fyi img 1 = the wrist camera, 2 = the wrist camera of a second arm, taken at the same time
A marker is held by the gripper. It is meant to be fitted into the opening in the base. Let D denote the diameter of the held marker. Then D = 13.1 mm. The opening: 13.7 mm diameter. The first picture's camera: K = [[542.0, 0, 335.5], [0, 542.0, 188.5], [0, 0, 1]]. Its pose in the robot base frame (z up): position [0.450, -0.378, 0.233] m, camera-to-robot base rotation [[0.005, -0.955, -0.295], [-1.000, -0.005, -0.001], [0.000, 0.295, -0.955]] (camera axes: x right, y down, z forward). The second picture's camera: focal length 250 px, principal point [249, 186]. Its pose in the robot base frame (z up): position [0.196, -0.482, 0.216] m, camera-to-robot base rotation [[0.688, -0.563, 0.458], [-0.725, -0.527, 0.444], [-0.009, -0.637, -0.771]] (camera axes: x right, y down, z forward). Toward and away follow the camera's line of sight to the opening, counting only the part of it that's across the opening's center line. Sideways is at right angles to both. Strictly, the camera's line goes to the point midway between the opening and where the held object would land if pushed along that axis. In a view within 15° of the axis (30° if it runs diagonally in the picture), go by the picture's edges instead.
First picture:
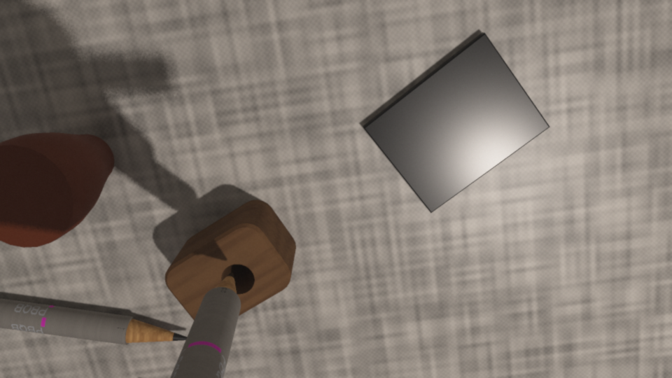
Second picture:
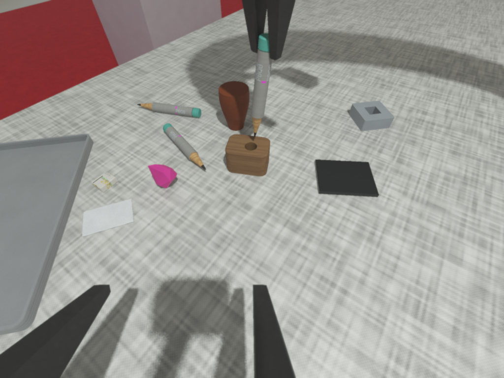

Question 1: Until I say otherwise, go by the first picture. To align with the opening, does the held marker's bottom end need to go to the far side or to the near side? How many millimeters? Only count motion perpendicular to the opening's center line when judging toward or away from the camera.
far side, 6 mm
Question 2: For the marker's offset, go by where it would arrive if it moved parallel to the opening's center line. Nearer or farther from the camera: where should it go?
farther
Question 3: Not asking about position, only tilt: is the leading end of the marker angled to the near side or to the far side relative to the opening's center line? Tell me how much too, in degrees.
far side, 5.1 deg
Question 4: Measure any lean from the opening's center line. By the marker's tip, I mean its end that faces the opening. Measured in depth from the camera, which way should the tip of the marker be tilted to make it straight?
Toward the camera
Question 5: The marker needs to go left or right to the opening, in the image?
Right
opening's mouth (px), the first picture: [238, 279]
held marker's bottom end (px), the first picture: [231, 274]
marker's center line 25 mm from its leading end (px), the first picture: [222, 301]
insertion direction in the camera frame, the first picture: [0.00, -0.30, 0.96]
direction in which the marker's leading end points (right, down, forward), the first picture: [-0.06, -0.23, 0.97]
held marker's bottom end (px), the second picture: [254, 136]
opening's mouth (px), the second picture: [250, 146]
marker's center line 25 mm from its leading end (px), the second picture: [257, 117]
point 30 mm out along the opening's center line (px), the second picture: [250, 123]
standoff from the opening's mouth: 9 mm
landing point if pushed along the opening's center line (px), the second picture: [254, 143]
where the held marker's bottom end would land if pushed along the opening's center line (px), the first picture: [235, 264]
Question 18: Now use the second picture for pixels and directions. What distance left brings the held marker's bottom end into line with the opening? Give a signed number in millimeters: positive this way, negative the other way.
+4
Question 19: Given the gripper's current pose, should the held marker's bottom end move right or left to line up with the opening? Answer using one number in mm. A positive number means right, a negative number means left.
-4
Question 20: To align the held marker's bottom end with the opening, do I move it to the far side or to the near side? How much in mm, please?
near side, 5 mm
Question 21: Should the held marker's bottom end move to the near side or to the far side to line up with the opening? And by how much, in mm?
near side, 5 mm
